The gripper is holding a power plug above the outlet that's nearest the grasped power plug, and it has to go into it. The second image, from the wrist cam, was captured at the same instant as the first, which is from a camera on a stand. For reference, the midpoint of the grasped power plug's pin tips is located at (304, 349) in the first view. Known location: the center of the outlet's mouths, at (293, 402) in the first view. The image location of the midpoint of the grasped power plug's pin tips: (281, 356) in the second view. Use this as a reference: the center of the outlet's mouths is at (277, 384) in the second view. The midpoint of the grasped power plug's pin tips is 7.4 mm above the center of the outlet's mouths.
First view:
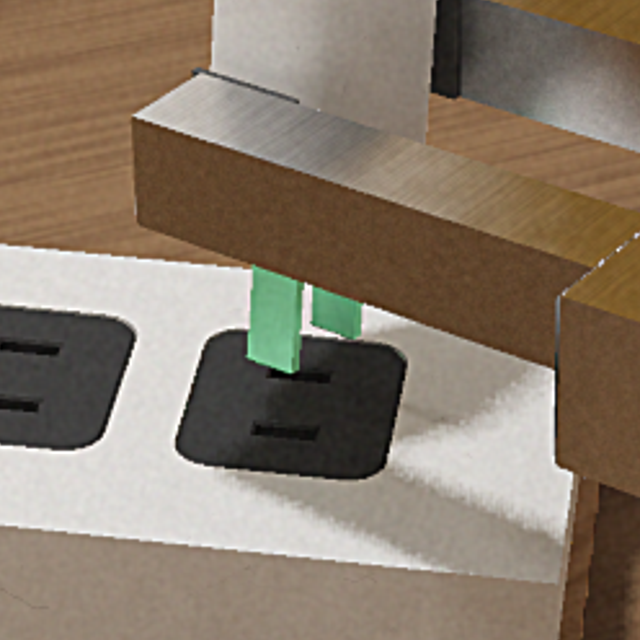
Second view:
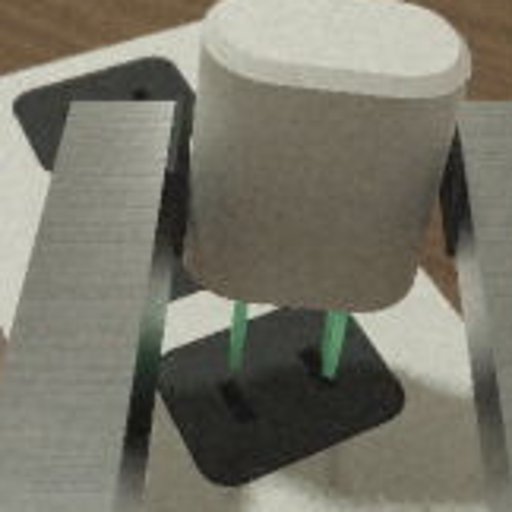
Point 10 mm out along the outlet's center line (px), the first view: (295, 329)
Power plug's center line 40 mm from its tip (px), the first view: (325, 24)
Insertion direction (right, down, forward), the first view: [-0.03, 0.84, 0.53]
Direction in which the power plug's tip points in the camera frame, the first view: [-0.06, 0.90, 0.43]
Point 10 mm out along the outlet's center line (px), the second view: (278, 338)
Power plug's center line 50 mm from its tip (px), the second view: (336, 52)
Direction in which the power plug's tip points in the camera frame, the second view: [-0.14, 0.77, 0.62]
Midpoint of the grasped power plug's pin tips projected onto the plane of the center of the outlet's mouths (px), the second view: (281, 389)
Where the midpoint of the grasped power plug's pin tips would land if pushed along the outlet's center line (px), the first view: (302, 403)
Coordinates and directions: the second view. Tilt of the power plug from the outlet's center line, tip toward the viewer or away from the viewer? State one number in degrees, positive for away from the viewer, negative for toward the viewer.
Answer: -3
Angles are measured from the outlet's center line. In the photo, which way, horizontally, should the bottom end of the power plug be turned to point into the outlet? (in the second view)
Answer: Right
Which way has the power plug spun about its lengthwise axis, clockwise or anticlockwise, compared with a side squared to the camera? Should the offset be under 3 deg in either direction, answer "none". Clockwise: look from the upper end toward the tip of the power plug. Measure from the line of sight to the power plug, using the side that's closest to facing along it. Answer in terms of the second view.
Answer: Anticlockwise
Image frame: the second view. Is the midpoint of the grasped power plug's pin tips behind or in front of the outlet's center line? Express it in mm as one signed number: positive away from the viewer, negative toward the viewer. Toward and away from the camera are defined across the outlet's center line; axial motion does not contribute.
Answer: -1.0
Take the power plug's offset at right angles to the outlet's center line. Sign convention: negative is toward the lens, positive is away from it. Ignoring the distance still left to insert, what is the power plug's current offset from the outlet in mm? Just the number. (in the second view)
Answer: -1.0
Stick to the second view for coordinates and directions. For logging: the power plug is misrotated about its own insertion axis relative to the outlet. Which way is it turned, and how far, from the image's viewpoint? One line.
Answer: clockwise 28 degrees
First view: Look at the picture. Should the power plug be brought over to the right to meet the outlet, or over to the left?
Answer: left
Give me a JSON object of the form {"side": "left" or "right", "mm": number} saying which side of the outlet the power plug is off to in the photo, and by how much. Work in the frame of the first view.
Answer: {"side": "right", "mm": 1.1}
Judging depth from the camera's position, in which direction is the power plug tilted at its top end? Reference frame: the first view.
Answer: Away from the camera's position
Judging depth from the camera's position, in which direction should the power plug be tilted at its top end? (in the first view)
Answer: Toward the camera's position
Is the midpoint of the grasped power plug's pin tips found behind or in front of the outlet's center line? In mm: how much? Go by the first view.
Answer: In front, 0.2 mm
